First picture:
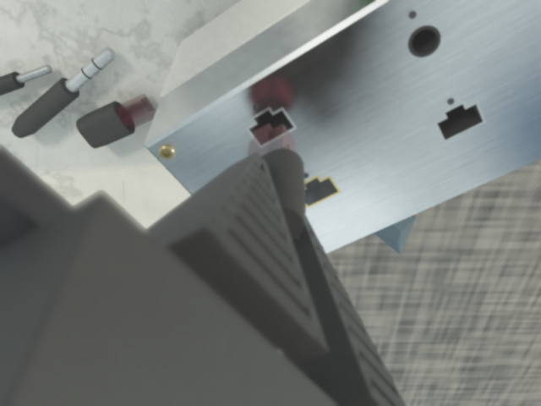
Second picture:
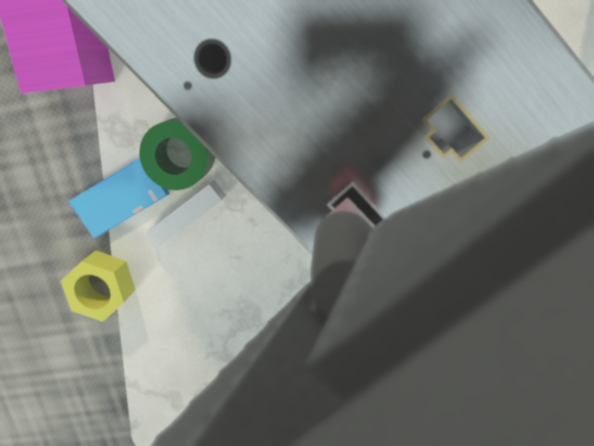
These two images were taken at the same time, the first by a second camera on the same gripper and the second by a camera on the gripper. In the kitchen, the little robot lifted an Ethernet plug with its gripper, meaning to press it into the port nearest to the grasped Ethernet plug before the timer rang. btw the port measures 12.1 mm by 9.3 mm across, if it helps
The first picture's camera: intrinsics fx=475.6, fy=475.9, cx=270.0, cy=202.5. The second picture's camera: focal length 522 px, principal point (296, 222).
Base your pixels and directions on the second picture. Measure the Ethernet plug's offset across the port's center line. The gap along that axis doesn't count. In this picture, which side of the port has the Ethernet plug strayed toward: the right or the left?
It has strayed toward the left.
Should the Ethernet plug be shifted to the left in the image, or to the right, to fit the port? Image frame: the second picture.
It should be shifted to the right.
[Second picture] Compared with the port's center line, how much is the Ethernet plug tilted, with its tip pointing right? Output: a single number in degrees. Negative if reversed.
-1.3
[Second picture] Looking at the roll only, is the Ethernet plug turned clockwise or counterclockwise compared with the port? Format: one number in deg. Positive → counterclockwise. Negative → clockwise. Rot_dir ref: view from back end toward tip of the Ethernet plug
0.0
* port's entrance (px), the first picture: (271, 128)
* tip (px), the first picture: (272, 140)
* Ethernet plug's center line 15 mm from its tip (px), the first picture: (270, 171)
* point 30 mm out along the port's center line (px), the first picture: (272, 186)
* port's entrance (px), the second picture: (358, 213)
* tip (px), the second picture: (354, 224)
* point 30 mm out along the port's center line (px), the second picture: (359, 259)
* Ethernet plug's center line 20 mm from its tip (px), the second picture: (356, 259)
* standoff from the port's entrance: 9.0 mm
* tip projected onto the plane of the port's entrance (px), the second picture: (353, 213)
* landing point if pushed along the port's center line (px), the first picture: (271, 125)
